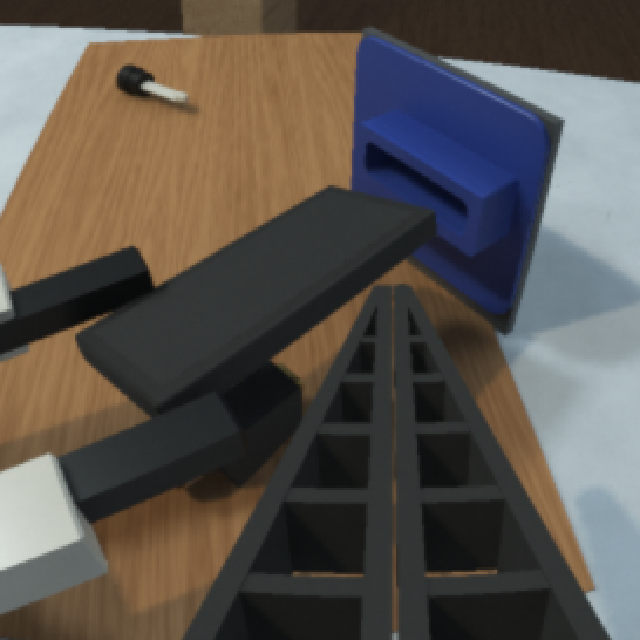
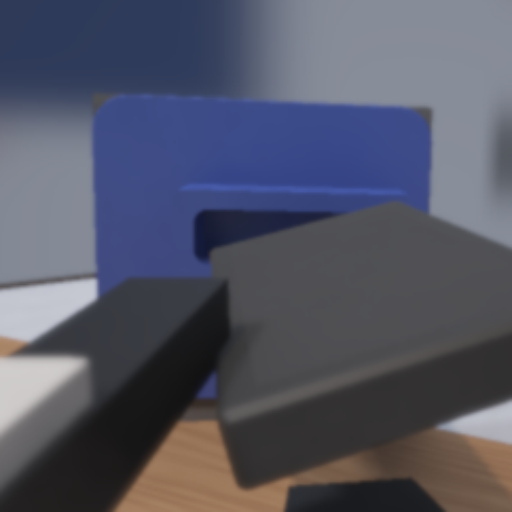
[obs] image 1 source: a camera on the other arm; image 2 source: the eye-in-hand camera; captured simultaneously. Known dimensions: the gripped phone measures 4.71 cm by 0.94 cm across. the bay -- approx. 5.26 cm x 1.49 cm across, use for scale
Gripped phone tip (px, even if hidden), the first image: (381, 207)
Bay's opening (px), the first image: (412, 186)
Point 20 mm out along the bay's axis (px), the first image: (370, 206)
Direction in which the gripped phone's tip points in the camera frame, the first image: [0.64, -0.38, 0.66]
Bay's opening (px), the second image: (294, 238)
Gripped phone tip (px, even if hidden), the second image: (311, 242)
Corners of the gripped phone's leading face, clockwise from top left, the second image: (214, 252), (395, 203), (402, 232), (223, 282)
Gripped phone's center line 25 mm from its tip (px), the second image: (327, 260)
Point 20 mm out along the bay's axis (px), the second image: (291, 250)
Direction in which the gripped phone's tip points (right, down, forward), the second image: [-0.26, -0.17, 0.95]
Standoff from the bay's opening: 19 mm
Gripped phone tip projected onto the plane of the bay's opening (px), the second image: (312, 231)
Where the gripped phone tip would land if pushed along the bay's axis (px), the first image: (422, 188)
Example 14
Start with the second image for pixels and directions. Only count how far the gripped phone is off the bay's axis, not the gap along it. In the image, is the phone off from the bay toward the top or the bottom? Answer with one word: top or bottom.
top
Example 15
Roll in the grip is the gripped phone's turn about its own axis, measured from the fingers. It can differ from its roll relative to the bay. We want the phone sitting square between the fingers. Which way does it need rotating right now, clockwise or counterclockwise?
It needs rotating clockwise, by 14°.
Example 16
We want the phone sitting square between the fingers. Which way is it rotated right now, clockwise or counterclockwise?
Right now it's rotated counterclockwise, by 14°.
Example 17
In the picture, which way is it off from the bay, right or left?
right
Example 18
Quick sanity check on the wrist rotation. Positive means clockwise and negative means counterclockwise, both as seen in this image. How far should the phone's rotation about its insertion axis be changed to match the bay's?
15°
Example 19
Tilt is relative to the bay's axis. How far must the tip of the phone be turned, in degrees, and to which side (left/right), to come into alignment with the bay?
8 degrees, right
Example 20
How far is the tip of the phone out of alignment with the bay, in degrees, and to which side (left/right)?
8 degrees, left
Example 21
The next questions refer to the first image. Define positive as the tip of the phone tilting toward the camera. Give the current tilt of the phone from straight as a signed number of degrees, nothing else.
-6
